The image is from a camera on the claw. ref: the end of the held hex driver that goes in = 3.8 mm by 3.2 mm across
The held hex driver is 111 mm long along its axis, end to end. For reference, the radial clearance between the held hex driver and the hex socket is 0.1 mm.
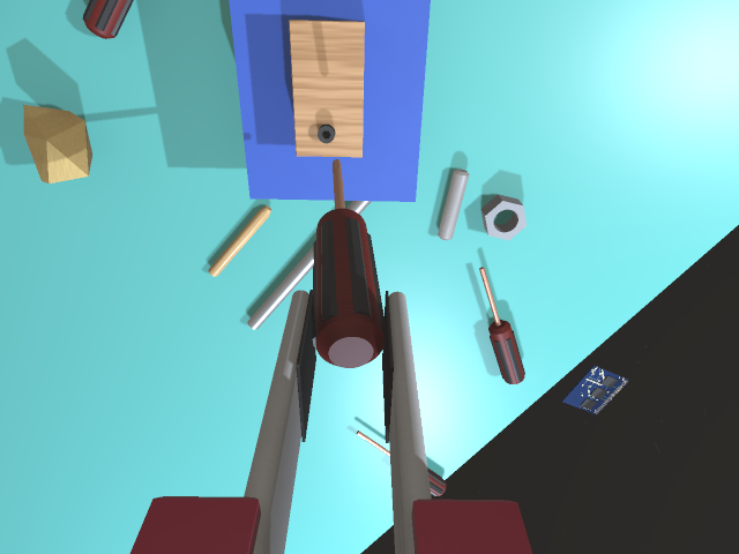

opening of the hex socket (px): (326, 134)
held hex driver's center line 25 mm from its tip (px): (338, 189)
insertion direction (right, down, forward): [0.00, -0.49, 0.87]
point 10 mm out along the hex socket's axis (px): (324, 139)
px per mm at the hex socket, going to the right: 2.2
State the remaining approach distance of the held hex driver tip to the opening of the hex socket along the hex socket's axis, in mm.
Can't tell exactly when looking along the axis: about 15 to 38 mm. A side view would help.
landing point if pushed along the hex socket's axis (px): (338, 152)
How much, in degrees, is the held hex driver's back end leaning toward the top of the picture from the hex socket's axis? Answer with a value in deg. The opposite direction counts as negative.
-8
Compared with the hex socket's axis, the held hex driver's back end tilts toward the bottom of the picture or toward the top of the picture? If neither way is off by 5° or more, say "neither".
down
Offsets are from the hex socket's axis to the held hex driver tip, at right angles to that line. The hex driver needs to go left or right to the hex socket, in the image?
Left
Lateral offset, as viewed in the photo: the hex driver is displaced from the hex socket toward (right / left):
Right
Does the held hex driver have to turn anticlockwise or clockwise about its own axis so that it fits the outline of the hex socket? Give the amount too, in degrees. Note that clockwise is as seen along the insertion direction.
Hard to tell from this view: probably between 28° clockwise and 5° anticlockwise. A closer look or another angle would help.
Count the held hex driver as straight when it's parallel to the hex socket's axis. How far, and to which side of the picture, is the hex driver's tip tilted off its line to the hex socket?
5° to the left
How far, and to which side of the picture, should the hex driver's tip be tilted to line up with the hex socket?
5° to the right
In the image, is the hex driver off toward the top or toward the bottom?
Bottom
